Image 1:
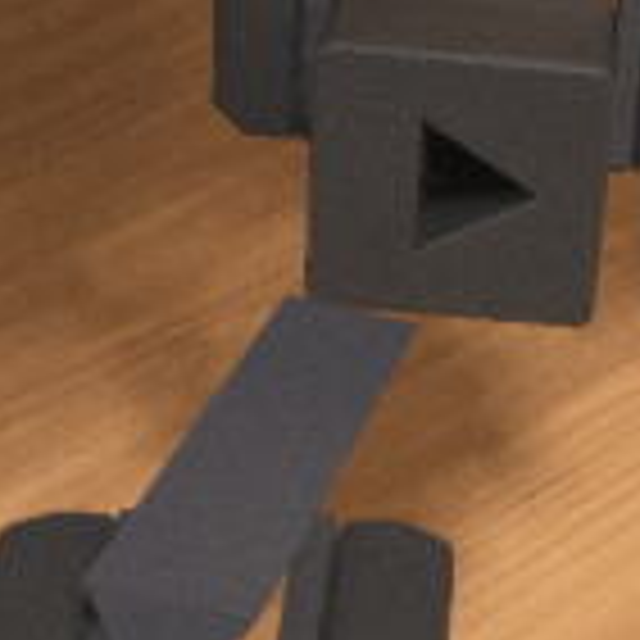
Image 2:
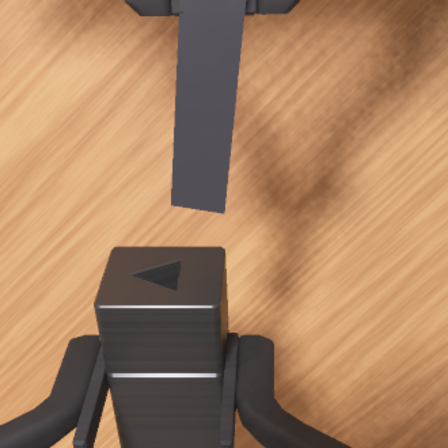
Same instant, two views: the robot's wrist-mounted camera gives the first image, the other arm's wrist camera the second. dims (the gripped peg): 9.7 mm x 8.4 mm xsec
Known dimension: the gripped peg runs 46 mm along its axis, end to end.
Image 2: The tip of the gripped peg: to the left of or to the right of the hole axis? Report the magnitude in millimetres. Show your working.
Leading end at [200, 202], hole at [162, 273]
Gap along the axis ≈ 9.8 mm
Pushed straight in, it lands at [203, 248]
Its miss has a component of 42.7 px to the right
Scale that way ≈ 5.43 px/mm
Offset = 42.7 / 5.43 = 7.9 mm
So: 7.9 mm right

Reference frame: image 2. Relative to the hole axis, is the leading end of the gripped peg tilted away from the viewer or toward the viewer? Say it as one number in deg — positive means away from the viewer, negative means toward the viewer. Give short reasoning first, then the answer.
If it were straight, the gripped peg would be seen about 63° from end-on
It's seen about 60° from end-on
Its back end leans 63 - 60 = 3° toward the viewer, so its leading end points away from the viewer
So: 3

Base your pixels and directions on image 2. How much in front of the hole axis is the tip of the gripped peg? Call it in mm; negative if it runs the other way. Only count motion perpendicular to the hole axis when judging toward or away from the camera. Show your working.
Image 2: leading end at [200, 202], hole at [162, 273]
Image 1: leading end at [348, 345], hole at [457, 191]
Let g be the gap along the axis, d the offset away from image 2's camera, and s the offset to the right in image 2
s ≈ 7.9 mm
In image 2 it looks 12.2 mm out along the axis: 0.84 g + 0.54 d - 0.02 s = 12.2
In image 1 it looks 11.8 mm out along the axis: 0.34 g + 0.92 d + 0.19 s = 11.8
Solving: g = 9.9 mm, d = 7.6 mm
So: -7.6

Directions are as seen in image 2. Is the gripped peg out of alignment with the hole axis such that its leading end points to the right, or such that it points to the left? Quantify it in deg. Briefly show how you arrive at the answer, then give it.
Leading end at [200, 202]
30 mm back along its center line: [212, 30]
If it were straight, that would be at [188, 26]
The difference has a component of 23.7 px to the right
At about 6.49 px/mm, that's 23.7 / 6.49 = 3.7 mm
Its back end leans asin(3.7 / 30) = 7° that way, so its leading end points to the left
So: 7 deg left

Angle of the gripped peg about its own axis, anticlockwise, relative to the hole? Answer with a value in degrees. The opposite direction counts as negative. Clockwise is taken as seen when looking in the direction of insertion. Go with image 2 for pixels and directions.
25

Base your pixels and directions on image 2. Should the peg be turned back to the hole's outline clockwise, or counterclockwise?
clockwise
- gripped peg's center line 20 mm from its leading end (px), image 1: [281, 455]
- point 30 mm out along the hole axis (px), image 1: [434, 355]
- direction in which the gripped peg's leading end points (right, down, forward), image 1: [0.11, -0.45, 0.89]
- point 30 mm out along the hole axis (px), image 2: [144, 110]
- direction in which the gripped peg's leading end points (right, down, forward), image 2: [-0.13, 0.75, 0.65]
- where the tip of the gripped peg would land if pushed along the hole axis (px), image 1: [359, 293]

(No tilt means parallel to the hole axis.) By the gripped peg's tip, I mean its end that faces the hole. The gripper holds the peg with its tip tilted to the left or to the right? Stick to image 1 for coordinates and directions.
The tip is tilted to the right.

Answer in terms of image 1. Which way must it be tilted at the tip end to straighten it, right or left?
left
